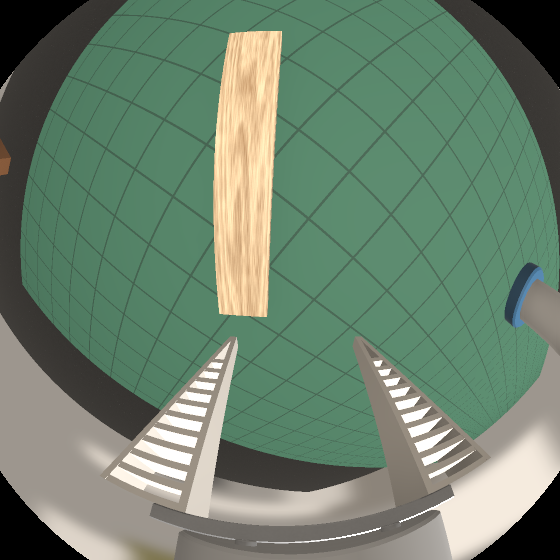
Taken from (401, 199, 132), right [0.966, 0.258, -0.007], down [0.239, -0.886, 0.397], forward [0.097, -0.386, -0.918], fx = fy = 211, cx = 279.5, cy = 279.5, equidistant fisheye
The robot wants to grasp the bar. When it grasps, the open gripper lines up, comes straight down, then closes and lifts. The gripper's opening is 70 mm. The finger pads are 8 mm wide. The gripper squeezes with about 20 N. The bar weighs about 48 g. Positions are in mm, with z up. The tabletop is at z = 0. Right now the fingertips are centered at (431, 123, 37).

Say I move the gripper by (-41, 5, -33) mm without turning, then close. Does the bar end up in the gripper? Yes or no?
Yes

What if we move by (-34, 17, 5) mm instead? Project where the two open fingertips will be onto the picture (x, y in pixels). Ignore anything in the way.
(180, 308) and (312, 312)

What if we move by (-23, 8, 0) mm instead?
(201, 322) and (324, 324)

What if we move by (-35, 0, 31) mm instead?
(160, 361) and (304, 372)
